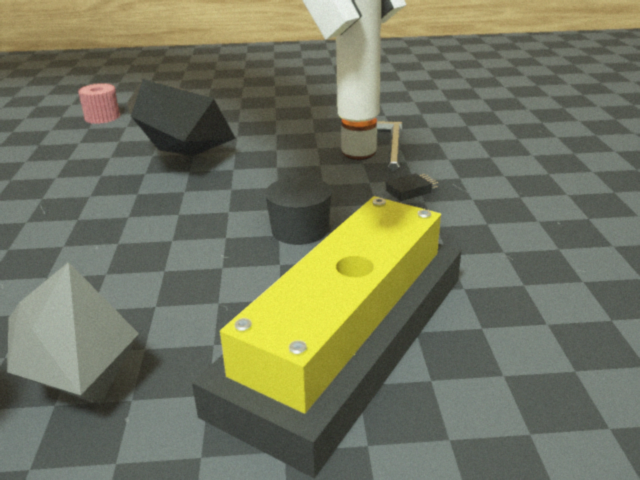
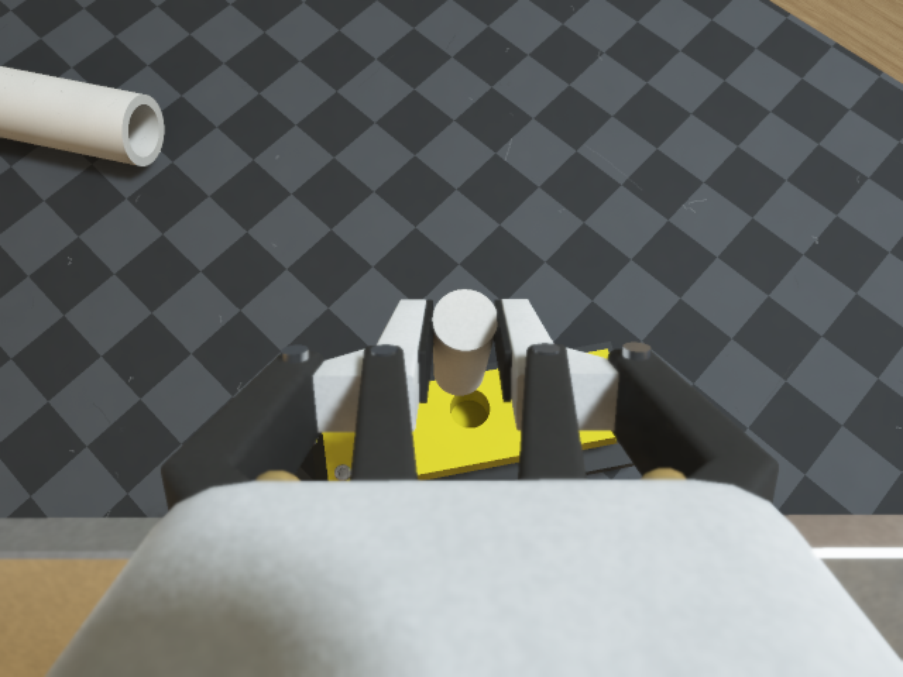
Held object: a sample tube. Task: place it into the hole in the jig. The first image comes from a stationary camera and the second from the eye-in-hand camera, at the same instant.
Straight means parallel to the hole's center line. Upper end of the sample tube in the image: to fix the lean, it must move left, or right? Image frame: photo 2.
left
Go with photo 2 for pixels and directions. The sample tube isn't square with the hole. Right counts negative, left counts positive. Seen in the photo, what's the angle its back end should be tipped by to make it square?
2°
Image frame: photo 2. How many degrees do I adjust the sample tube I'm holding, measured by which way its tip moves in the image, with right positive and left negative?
2°
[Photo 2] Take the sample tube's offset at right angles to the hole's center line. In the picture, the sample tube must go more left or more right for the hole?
More right
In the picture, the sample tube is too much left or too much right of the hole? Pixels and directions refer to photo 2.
Too much left
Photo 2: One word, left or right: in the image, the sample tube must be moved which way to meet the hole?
right
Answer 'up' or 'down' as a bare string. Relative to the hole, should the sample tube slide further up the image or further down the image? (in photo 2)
up
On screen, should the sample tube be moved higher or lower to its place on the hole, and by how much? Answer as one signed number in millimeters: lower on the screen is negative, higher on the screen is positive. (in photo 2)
+2.6 mm
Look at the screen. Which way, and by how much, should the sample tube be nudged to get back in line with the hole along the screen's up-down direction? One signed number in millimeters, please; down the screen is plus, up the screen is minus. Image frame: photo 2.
-2.6 mm
